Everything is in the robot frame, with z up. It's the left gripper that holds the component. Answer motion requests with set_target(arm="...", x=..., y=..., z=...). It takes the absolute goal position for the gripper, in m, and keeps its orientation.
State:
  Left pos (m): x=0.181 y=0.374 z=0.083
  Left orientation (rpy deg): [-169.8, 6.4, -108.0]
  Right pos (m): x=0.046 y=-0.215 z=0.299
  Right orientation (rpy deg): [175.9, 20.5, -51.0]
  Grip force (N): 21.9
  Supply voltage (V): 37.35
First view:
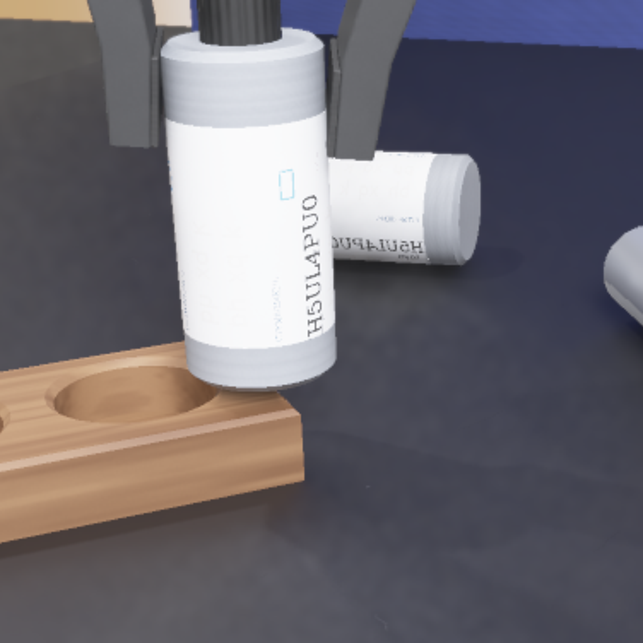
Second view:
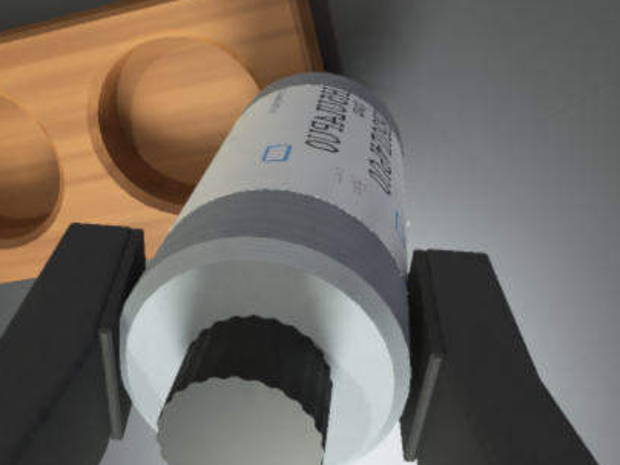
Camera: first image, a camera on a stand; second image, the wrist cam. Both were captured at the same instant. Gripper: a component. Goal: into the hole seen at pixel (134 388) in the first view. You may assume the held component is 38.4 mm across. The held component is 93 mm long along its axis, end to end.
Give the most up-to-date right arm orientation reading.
[175.9, 20.5, -51.0]

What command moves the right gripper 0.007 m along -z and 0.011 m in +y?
set_target(arm="right", x=0.046, y=-0.204, z=0.292)

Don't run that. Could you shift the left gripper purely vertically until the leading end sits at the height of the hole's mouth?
set_target(arm="left", x=0.181, y=0.374, z=0.079)
